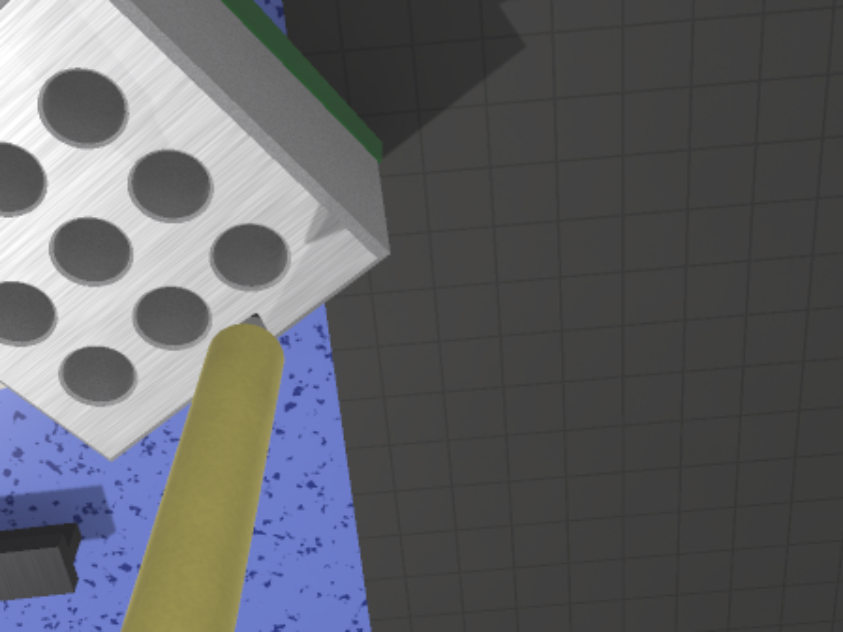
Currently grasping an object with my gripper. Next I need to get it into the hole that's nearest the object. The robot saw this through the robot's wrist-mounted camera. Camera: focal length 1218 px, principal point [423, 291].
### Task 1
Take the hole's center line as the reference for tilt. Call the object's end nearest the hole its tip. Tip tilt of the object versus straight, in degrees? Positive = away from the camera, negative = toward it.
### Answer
+9°
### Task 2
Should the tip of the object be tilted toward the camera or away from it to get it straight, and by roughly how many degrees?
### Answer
Toward the camera, 9°
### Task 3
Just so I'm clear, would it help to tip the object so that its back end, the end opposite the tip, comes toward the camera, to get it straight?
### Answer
No
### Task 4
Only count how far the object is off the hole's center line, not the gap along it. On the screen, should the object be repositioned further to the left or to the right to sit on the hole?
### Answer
It should be repositioned further to the left.
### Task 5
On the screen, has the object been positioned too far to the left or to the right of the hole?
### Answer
It has been positioned too far to the right.
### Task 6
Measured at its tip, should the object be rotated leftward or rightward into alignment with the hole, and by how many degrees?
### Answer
Leftward, 6°
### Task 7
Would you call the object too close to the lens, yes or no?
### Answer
No
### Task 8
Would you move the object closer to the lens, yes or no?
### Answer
Yes
